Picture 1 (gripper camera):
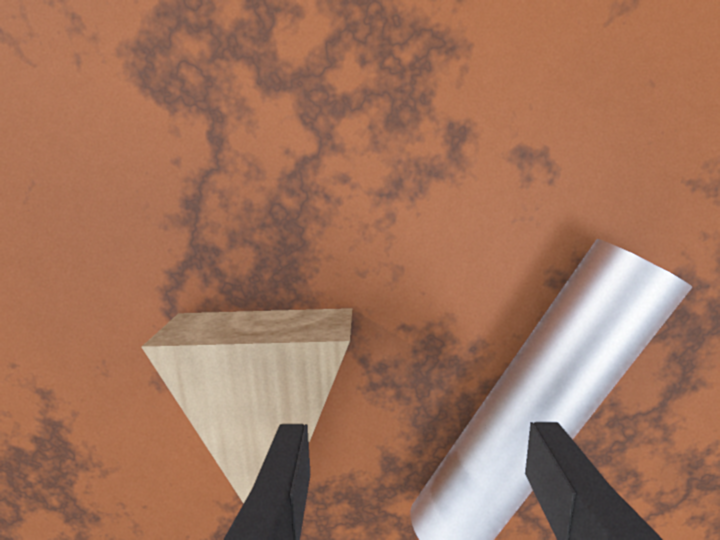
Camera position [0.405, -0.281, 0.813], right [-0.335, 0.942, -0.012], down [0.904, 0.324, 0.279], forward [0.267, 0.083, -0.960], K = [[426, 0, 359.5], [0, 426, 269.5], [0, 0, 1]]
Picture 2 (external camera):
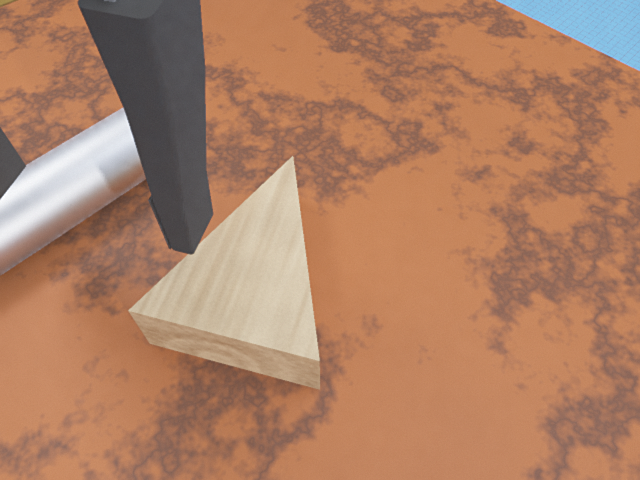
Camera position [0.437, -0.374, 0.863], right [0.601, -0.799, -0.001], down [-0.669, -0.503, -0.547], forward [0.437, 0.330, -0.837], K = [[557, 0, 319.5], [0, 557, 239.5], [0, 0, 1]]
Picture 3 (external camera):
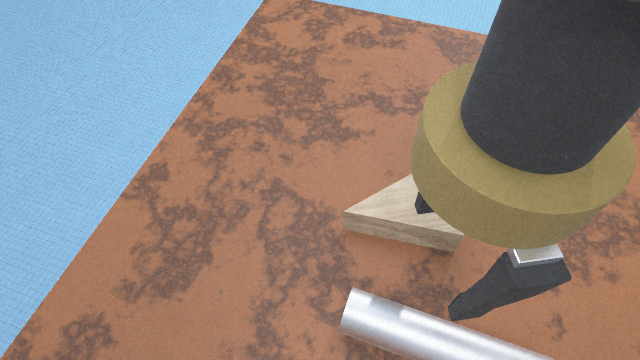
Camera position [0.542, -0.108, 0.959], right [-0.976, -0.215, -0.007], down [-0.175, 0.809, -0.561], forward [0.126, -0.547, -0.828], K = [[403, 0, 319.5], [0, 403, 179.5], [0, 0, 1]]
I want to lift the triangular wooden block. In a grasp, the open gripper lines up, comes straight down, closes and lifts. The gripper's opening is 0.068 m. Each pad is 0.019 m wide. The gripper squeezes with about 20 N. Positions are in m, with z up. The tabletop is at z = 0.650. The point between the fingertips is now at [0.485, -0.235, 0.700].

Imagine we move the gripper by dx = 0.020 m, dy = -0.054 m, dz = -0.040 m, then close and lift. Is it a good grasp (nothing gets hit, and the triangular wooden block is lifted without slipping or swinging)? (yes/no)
yes

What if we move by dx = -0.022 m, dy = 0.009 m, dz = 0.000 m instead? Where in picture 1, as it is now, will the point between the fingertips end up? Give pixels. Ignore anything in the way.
[472, 400]
